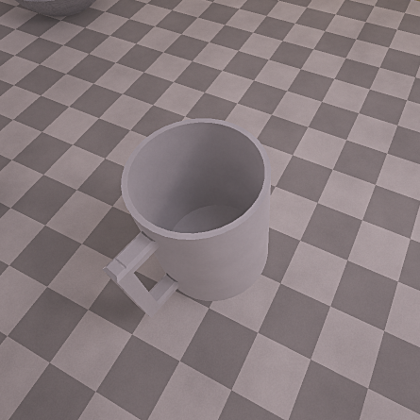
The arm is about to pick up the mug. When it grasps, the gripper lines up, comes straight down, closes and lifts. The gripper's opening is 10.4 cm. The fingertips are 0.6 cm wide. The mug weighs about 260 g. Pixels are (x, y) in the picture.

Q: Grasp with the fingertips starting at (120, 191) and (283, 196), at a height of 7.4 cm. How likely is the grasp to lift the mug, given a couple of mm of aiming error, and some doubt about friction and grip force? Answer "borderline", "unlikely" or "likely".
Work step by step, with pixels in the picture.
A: Way in: clear.
The fingers overlap it by 2.8 cm from their tips.
Width at the pads: 8.2 cm
Once gripped, the pads press on it head-on.
Weight: about 260 g
Center of mass: (203, 228), 0.9 cm horizontally from the middle of where it's gripped
The pads can hold that.
Answer: likely
